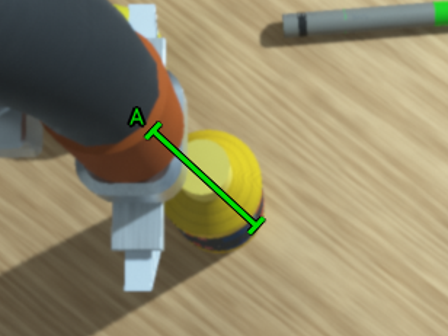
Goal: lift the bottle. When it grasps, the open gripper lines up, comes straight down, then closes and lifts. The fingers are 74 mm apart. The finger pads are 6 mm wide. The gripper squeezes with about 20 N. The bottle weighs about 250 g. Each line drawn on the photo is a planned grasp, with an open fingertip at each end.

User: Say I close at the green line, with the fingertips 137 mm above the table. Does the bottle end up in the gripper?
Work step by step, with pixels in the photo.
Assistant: Open fingertips: [153, 130] and [256, 225]
Way in: clear.
The fingers overlap it by 25 mm from their tips.
Width at the pads: 27 mm
Once gripped, the pads press on it head-on.
Weight: about 250 g
Center of mass: [213, 194], 1 mm horizontally from the middle of where it's gripped
The pads can hold that.
Answer: Yes.
